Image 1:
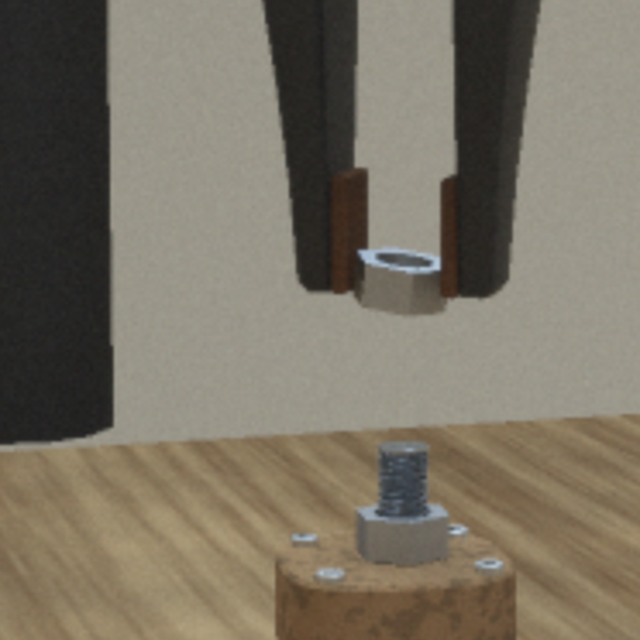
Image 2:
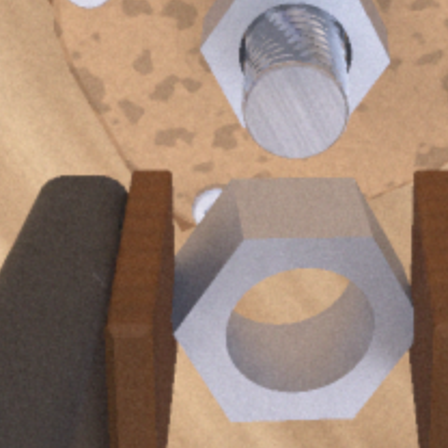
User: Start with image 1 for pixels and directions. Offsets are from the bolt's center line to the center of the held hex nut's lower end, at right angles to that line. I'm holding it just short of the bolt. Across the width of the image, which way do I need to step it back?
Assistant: To the right.

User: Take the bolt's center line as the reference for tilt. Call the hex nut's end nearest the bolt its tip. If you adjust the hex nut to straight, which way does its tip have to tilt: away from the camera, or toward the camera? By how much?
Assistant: Toward the camera, 6 degrees

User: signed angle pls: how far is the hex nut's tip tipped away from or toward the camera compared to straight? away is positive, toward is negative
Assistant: +6°

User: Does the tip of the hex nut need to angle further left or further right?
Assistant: Further right

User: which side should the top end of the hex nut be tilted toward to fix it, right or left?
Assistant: left
